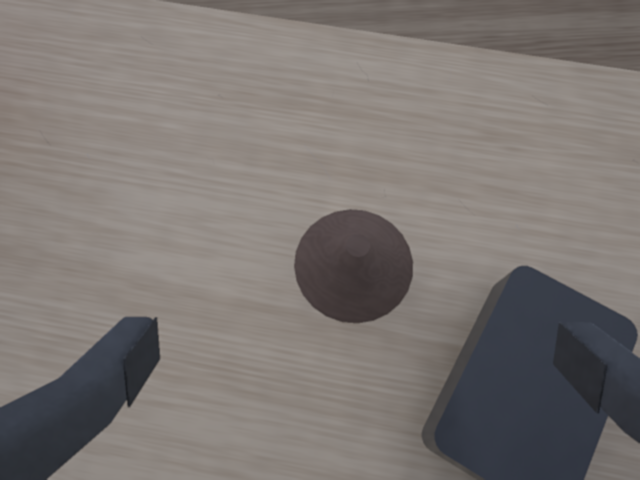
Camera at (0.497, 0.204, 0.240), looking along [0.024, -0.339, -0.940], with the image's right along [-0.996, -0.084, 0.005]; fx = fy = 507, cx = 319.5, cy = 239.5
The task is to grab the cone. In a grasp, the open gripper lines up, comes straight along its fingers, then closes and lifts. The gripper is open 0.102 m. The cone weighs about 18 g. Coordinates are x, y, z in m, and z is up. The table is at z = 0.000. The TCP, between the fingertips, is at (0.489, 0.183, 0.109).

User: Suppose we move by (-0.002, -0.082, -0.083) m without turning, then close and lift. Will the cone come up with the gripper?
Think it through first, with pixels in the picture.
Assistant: Open fingertips: (249, 189) and (468, 191)
Their height above the table: 0.026 m
Way in: clear.
Between the pads: nothing. They close 0.010 m to the side of it.
Answer: No
